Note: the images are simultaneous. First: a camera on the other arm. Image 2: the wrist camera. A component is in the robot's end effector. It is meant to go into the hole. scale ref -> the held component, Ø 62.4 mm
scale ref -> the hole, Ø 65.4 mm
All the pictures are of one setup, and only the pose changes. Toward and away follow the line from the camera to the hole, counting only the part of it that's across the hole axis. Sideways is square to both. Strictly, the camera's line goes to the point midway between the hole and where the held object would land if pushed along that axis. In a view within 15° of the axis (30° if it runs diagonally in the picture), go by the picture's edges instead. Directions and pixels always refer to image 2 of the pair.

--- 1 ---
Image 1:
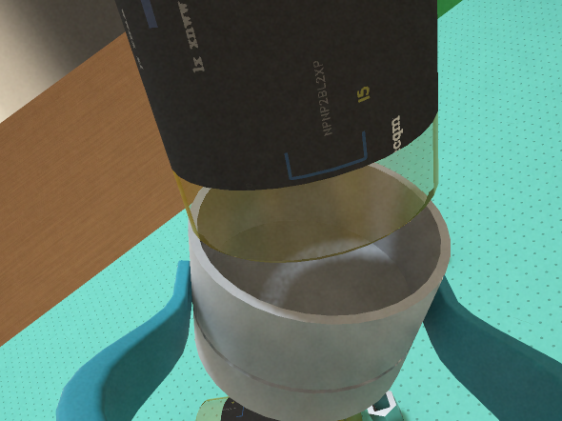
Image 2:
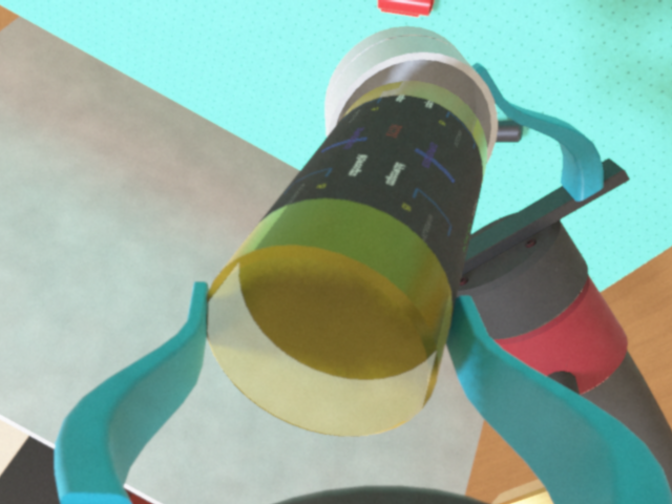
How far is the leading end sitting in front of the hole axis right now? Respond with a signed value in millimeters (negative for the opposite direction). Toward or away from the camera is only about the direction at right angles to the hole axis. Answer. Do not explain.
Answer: -1.8
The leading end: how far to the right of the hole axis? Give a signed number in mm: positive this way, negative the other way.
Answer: -3.4
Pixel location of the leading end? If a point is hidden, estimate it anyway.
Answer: (407, 157)
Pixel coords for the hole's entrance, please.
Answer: (410, 141)

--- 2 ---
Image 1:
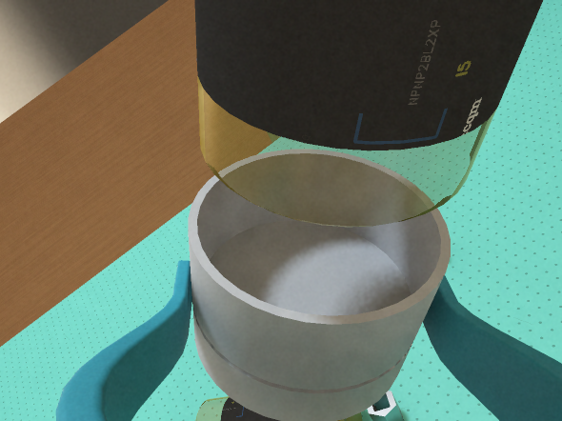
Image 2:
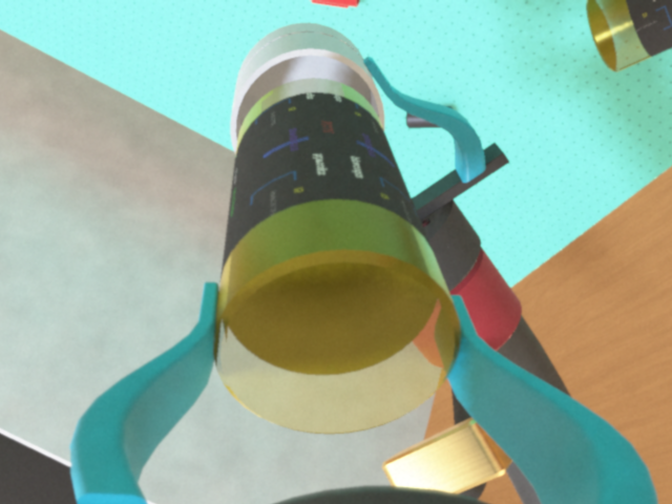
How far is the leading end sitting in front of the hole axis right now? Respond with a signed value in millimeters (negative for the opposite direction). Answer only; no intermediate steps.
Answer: 0.0
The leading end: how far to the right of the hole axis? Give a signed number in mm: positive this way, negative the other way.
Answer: 0.0
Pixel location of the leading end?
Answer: (310, 152)
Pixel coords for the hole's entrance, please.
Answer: (307, 131)

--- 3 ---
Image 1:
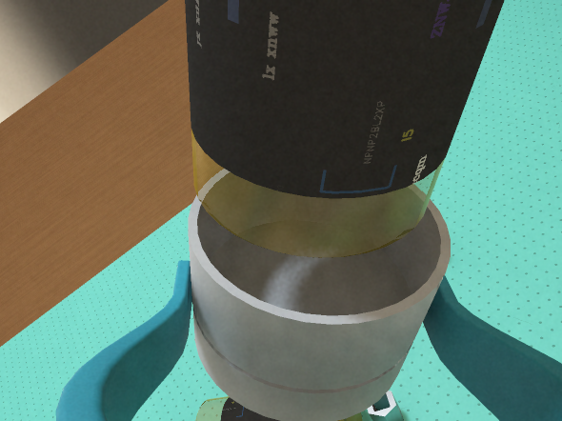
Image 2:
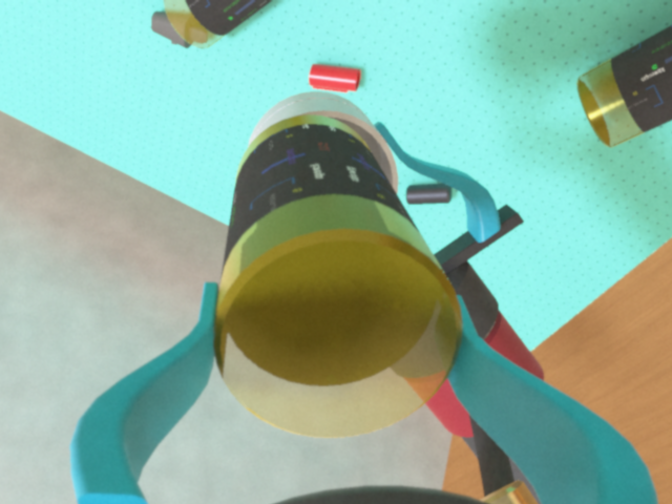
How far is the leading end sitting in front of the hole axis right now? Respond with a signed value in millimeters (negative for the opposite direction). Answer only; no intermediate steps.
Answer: +5.9
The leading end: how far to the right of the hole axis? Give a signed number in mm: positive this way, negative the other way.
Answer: -5.8
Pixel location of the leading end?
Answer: (306, 187)
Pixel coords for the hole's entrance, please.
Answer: (320, 191)

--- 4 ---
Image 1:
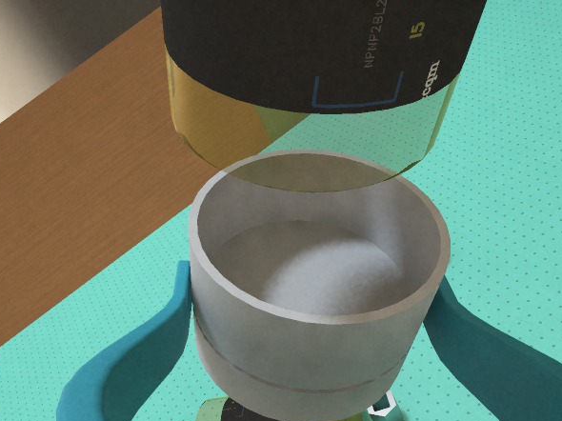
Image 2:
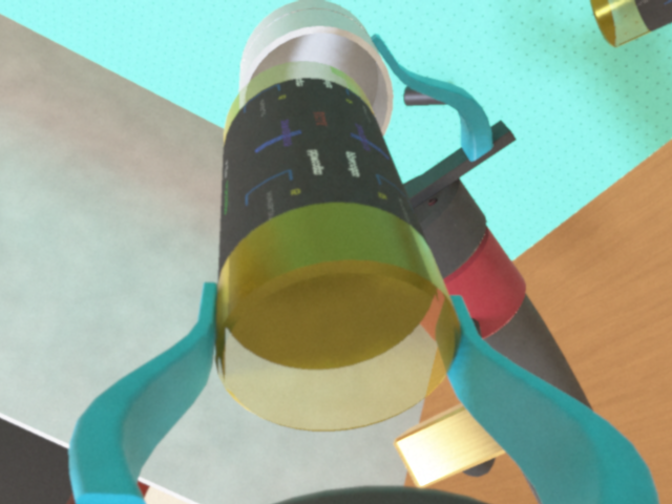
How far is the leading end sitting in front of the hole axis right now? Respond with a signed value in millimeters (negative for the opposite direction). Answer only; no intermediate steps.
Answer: +2.1
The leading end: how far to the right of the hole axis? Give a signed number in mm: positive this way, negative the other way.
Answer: -9.0
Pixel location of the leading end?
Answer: (298, 136)
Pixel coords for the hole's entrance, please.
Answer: (315, 110)
